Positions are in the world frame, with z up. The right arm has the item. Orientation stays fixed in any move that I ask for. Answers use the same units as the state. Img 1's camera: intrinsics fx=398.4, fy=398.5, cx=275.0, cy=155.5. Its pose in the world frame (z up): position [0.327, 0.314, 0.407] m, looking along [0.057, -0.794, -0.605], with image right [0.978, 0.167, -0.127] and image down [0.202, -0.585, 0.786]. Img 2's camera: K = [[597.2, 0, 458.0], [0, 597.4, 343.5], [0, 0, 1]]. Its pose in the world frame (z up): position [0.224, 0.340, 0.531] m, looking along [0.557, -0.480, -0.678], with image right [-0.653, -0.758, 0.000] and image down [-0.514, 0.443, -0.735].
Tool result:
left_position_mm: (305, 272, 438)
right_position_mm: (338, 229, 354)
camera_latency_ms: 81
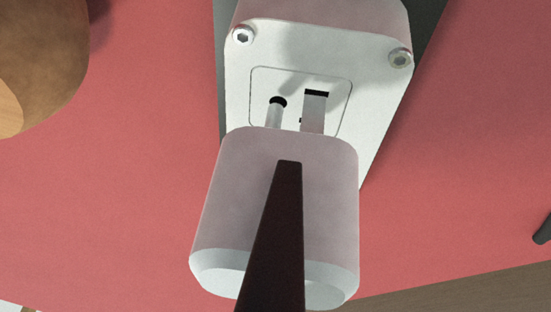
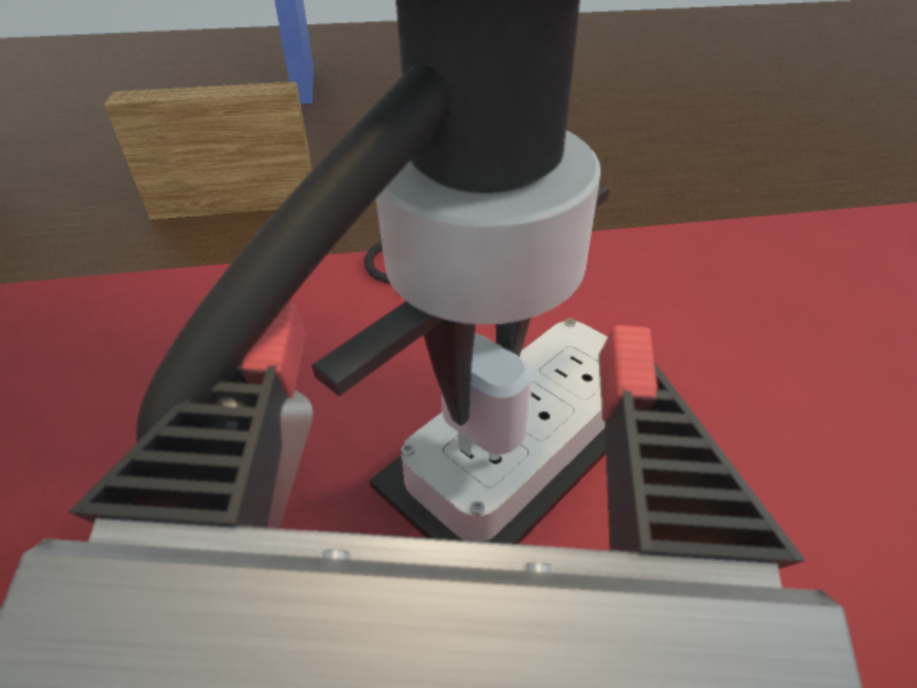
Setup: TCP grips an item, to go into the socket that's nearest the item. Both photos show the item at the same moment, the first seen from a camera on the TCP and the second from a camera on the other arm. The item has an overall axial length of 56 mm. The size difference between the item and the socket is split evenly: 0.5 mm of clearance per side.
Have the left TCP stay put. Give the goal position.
(305, 272, 438)
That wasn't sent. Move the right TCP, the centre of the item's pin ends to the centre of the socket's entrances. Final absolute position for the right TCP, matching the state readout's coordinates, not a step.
(338, 227, 350)
